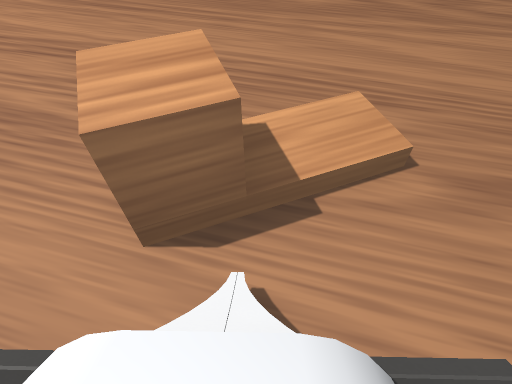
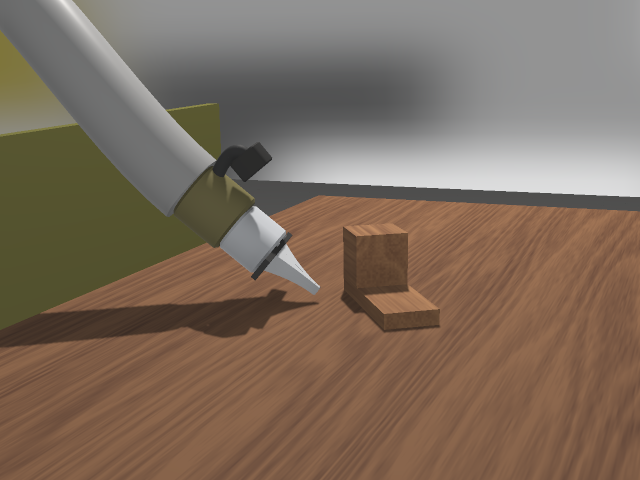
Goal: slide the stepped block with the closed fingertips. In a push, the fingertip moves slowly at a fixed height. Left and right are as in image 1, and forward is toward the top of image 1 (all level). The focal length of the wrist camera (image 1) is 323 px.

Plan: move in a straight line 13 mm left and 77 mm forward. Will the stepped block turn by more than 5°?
No

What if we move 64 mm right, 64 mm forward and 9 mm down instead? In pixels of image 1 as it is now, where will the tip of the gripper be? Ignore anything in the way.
(360, 175)

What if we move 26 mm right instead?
(302, 282)

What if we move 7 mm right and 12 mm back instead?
(255, 312)

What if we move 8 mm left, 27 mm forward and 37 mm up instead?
(211, 169)
